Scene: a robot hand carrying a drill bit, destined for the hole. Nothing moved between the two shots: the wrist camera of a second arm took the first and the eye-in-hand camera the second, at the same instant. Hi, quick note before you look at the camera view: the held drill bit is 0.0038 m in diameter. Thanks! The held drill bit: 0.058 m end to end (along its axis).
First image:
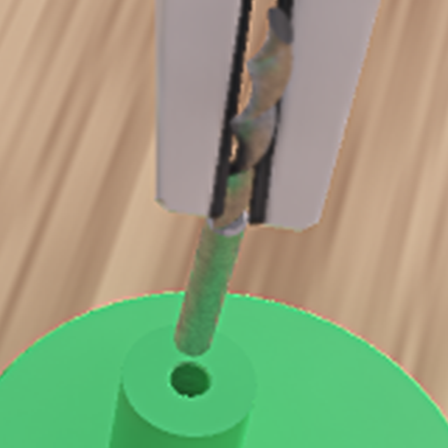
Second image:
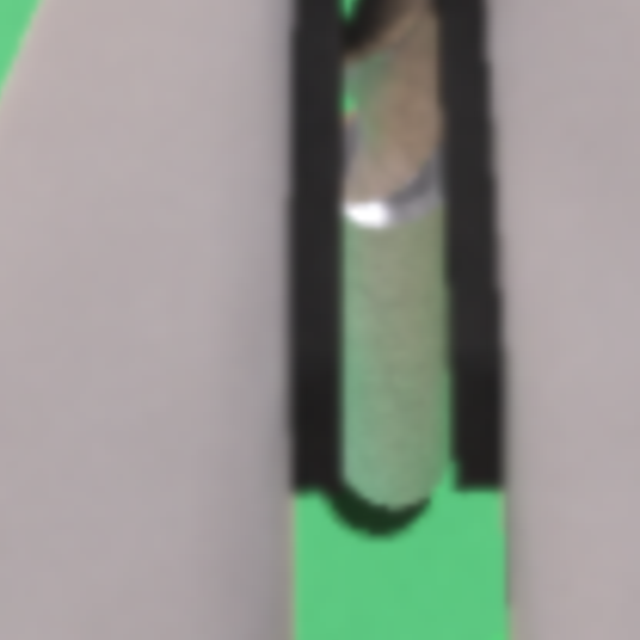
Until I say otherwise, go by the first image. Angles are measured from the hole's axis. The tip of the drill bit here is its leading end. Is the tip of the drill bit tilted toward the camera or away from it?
away
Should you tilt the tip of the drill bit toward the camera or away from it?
toward
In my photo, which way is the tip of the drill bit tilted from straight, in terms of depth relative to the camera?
Away from the camera
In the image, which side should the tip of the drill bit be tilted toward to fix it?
Right
